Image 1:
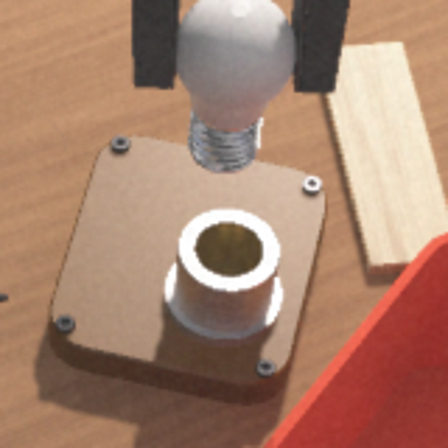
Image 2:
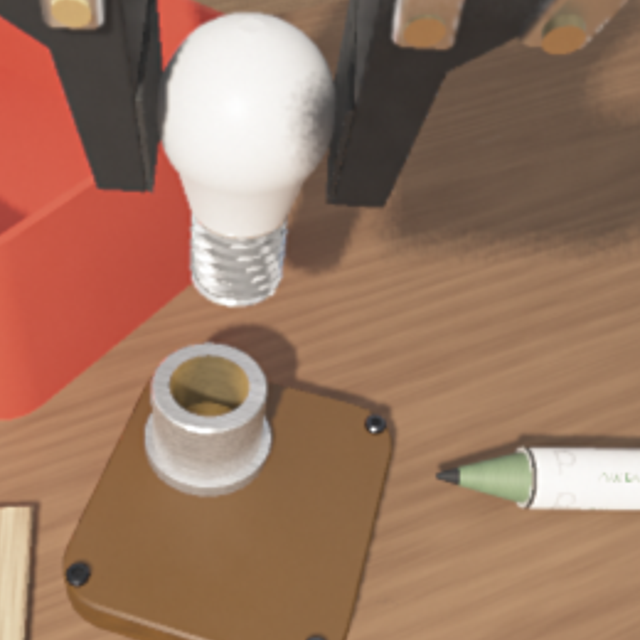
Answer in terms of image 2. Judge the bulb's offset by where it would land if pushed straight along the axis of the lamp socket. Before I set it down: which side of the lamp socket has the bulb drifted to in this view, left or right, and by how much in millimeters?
Right, 4 millimeters
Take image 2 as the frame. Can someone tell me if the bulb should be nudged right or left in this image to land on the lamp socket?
It should be nudged left.
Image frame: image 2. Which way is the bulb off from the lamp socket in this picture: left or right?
right
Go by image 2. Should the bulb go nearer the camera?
No
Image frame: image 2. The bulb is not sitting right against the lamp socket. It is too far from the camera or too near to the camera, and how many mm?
Too near to the camera, by 3 mm.
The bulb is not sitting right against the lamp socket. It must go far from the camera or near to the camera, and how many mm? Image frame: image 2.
Far from the camera, by 3 mm.
